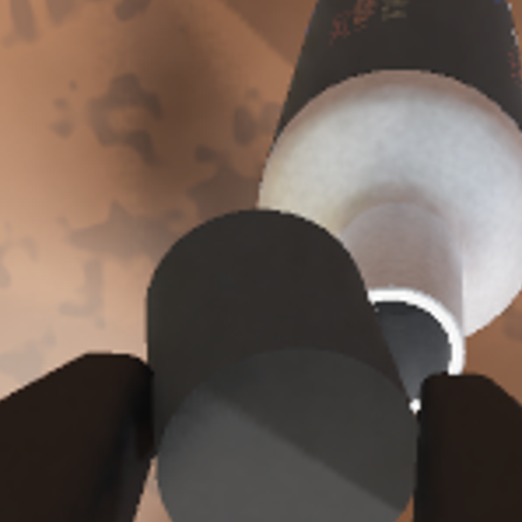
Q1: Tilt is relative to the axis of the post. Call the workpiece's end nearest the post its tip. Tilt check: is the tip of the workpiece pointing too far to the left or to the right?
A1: left

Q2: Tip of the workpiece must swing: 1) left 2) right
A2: 2

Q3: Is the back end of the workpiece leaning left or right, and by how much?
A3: Right, 12°

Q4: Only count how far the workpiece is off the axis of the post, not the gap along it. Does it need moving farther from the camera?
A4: Yes.

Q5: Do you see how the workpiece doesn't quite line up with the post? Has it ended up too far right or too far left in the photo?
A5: It's ended up too far left.
